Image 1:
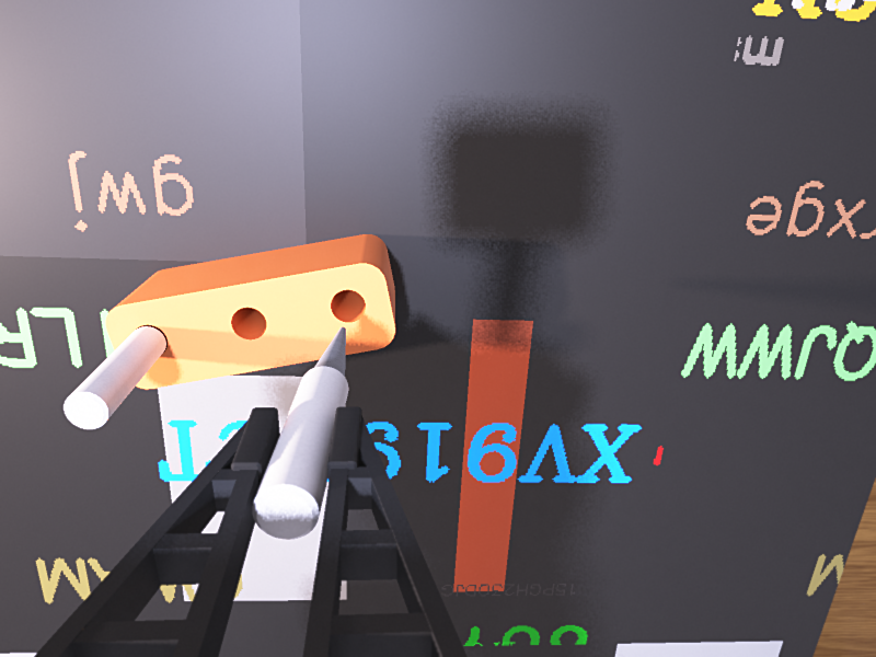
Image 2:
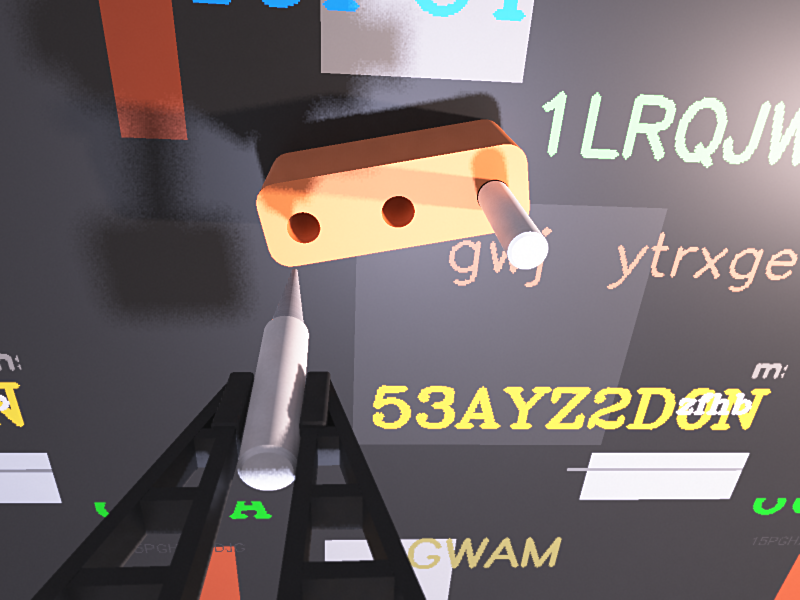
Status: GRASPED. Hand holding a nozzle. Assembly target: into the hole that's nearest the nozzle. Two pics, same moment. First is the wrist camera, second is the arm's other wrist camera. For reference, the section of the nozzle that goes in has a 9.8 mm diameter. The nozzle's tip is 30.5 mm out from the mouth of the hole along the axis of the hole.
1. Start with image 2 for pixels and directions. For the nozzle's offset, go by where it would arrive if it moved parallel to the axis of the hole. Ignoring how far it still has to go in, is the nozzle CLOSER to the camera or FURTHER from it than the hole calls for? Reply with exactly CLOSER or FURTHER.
FURTHER

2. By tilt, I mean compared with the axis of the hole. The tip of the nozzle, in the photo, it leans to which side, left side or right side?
left

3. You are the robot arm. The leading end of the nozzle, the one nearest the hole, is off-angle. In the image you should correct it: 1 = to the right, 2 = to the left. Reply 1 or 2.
1

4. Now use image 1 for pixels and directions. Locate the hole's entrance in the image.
(348, 306)

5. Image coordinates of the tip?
(342, 329)

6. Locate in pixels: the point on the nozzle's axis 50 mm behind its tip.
(318, 408)

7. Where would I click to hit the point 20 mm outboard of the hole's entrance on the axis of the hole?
(344, 327)

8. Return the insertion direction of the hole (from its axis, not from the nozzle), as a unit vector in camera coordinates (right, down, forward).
[-0.06, -0.37, 0.93]

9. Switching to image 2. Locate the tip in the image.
(294, 271)

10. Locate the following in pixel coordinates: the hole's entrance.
(303, 227)

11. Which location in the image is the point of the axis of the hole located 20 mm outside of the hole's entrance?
(298, 249)

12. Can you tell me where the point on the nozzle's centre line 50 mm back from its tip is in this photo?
(283, 357)

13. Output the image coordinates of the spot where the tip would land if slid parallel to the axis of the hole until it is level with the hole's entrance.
(302, 236)

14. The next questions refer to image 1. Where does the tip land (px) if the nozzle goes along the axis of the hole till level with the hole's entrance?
(349, 297)
